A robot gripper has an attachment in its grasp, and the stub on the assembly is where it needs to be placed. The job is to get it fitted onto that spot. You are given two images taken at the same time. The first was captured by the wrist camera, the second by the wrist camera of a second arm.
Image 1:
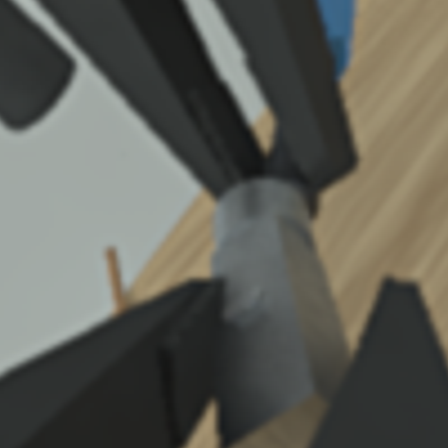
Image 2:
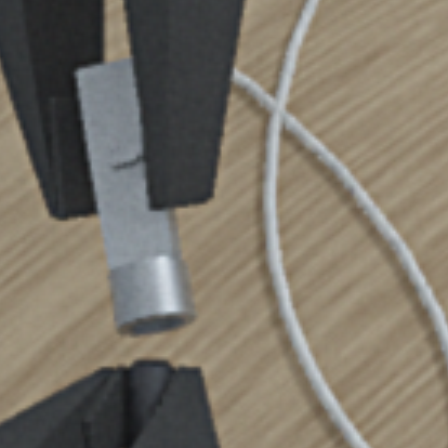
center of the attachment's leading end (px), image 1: [260, 220]
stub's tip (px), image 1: [288, 211]
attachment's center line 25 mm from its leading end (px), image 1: [273, 295]
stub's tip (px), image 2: [151, 360]
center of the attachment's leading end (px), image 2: [156, 325]
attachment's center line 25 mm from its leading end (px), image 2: [140, 224]
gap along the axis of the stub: 7.4 mm
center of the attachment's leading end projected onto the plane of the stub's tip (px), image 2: [155, 357]
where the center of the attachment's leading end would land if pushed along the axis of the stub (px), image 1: [264, 197]
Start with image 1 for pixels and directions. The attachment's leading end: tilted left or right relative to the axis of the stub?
left
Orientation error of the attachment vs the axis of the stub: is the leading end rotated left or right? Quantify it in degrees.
10 degrees left
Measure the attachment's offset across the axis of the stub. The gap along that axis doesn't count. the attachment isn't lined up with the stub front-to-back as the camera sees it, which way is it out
forward, toward the camera
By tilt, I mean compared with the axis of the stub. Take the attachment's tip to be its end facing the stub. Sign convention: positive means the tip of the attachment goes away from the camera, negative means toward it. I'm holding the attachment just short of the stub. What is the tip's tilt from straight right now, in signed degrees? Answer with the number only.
6
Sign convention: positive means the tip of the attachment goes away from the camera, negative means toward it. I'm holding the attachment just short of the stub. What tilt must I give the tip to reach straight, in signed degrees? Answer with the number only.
-6
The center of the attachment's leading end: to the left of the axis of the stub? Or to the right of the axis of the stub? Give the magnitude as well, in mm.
5.3 mm left
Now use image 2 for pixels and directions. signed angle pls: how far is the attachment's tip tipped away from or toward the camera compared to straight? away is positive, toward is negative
-5°
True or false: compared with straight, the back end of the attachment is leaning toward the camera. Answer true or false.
false
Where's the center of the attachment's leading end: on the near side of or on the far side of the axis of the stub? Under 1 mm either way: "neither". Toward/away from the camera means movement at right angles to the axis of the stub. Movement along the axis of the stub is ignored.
near side
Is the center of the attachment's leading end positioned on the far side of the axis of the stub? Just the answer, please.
no
